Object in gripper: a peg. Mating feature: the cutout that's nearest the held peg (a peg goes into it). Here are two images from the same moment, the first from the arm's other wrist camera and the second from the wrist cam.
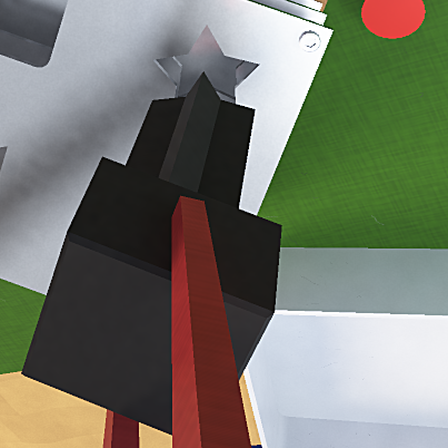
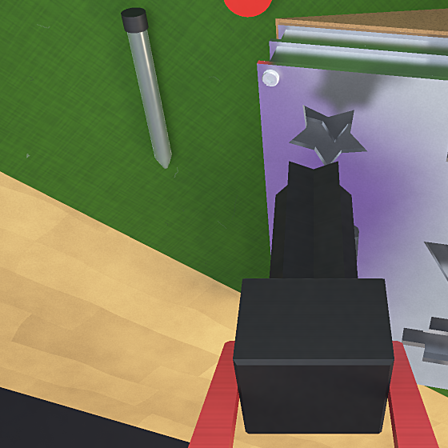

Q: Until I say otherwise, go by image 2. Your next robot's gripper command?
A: Swing the peg's rear end 10.6° left, pivoting on its leading end. Shift the peg 0.1 cm away from the camera. Then push it straight in.
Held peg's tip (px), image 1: (203, 118)
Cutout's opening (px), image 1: (205, 78)
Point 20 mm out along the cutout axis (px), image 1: (201, 100)
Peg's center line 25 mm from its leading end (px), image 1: (188, 169)
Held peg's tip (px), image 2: (313, 184)
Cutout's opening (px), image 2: (327, 136)
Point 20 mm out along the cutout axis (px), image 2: (319, 165)
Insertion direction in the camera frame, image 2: [0.18, -0.61, 0.78]
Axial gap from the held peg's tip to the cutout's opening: 3.3 cm
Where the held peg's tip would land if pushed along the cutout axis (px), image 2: (327, 134)
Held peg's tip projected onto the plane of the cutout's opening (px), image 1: (209, 79)

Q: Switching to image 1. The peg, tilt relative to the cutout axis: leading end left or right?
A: Right

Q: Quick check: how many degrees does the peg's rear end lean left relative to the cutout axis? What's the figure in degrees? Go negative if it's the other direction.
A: 3.7

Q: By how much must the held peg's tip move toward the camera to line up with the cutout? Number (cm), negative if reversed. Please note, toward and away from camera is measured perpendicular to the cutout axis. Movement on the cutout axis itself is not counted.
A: 0.0

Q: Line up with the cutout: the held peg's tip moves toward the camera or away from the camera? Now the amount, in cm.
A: 0.0 cm
